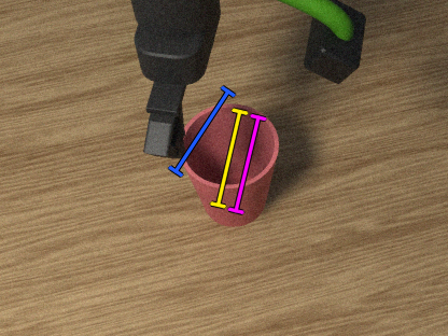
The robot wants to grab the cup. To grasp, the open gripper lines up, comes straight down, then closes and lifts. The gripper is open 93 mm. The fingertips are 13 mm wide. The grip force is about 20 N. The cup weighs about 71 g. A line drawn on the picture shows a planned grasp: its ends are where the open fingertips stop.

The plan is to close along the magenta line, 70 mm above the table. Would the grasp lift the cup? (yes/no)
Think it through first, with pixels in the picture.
Open fingertips: (235, 210) and (258, 117)
Way in: clear.
The fingers overlap it by 23 mm from their tips.
Width at the pads: 79 mm
Once gripped, the pads press on it about 20° from head-on.
Weight: about 71 g
Center of mass: (232, 174), 15 mm horizontally from the middle of where it's gripped
The pads can hold that.
Answer: yes
